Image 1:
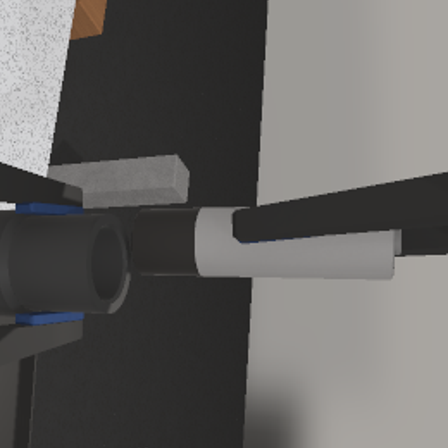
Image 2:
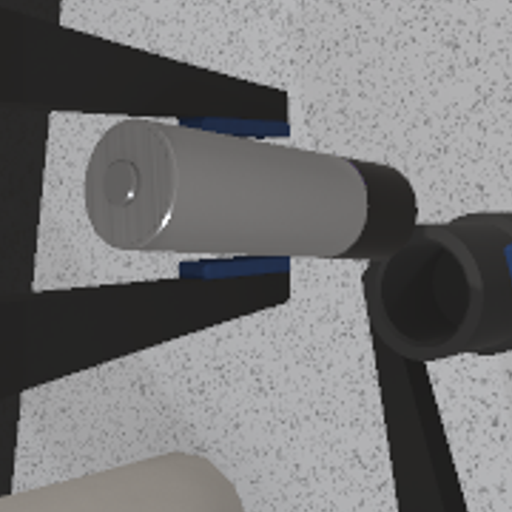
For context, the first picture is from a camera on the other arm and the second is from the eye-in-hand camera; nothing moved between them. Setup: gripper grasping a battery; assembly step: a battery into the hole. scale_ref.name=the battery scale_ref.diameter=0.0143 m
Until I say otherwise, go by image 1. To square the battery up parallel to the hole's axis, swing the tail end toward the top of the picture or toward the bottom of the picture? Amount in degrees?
1 degree up
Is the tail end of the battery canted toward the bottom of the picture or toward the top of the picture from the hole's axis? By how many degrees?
1 degree down
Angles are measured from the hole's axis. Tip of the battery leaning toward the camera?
Yes
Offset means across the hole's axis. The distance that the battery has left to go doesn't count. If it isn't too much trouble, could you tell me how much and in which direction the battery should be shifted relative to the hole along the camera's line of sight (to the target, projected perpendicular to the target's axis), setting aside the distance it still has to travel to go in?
12.6 mm toward the camera
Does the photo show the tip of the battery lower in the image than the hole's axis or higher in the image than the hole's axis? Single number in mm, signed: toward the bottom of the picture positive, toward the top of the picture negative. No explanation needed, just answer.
-4.5
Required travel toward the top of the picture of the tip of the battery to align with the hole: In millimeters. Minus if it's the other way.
-4.5
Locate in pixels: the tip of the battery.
(142, 242)
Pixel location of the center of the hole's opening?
(110, 263)
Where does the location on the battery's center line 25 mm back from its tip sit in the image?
(258, 242)
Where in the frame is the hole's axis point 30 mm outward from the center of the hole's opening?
(261, 264)
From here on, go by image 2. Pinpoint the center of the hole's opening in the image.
(421, 292)
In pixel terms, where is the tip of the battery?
(377, 212)
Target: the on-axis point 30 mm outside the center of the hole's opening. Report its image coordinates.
(296, 310)
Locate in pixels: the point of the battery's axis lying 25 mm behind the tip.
(272, 200)
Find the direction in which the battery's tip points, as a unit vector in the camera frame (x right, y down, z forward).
[0.56, 0.10, 0.82]
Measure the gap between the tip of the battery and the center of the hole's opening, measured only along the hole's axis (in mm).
1.4
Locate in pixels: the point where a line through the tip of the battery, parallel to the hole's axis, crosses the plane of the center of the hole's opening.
(382, 212)
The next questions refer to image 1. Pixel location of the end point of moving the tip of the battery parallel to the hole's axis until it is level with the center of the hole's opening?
(135, 242)
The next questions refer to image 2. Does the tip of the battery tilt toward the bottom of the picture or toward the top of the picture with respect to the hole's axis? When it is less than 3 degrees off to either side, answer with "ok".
down
